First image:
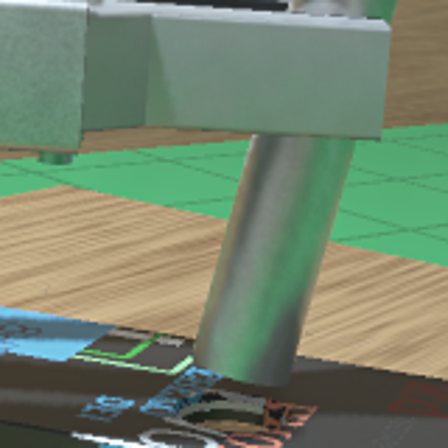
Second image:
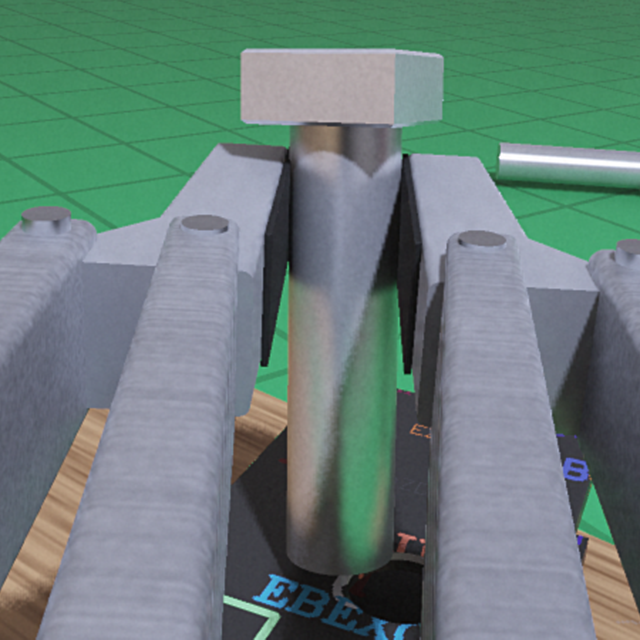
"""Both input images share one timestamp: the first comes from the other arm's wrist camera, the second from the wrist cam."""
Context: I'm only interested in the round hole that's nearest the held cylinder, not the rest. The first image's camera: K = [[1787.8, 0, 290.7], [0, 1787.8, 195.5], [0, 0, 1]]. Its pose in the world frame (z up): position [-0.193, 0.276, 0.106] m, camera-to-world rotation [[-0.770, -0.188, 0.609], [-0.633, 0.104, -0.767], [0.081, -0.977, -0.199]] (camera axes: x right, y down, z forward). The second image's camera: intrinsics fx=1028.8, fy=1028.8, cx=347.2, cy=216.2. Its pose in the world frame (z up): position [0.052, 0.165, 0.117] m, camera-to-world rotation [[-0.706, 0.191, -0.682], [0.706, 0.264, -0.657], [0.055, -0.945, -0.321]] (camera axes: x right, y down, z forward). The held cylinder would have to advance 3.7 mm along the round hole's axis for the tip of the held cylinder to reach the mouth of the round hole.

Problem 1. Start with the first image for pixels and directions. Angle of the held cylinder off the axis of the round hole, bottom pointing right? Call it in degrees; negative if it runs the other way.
-11

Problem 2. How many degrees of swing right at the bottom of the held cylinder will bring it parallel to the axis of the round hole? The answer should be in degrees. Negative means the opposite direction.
11

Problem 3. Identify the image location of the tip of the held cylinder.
(239, 368)

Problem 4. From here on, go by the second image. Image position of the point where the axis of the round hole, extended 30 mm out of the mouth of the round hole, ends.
(419, 386)

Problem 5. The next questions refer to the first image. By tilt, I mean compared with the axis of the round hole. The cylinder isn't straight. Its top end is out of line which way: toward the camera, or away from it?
away

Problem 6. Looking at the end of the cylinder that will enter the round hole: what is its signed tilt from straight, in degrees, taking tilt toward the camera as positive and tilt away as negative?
3°

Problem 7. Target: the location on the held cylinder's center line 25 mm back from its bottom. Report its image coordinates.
(286, 203)

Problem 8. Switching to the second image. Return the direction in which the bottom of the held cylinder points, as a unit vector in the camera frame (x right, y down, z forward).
[-0.01, 0.99, 0.13]

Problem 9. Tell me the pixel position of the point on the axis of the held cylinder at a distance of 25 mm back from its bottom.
(342, 372)

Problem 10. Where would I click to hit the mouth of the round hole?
(402, 581)

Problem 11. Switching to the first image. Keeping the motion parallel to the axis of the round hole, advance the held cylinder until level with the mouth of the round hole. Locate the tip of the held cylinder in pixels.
(237, 392)

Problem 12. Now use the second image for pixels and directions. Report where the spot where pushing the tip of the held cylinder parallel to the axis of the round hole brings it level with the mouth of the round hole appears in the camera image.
(338, 572)

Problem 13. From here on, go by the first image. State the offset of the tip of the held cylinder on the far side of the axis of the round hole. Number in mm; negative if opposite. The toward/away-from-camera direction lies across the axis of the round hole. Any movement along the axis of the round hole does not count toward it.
8.8

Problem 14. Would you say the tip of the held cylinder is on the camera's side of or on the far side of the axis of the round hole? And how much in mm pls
8.8 mm to the far side

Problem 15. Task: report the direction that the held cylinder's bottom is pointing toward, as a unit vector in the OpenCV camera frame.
[-0.27, 0.95, 0.14]

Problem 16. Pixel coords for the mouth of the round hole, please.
(233, 411)

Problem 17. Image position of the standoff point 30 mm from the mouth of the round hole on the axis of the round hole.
(249, 203)

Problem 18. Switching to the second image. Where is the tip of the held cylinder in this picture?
(339, 550)

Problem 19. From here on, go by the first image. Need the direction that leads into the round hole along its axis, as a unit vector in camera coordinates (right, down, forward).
[-0.08, 0.98, 0.20]

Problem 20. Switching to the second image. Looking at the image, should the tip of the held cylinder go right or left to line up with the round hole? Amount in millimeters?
8.8 mm right

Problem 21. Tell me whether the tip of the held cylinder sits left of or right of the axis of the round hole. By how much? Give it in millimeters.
8.8 mm left
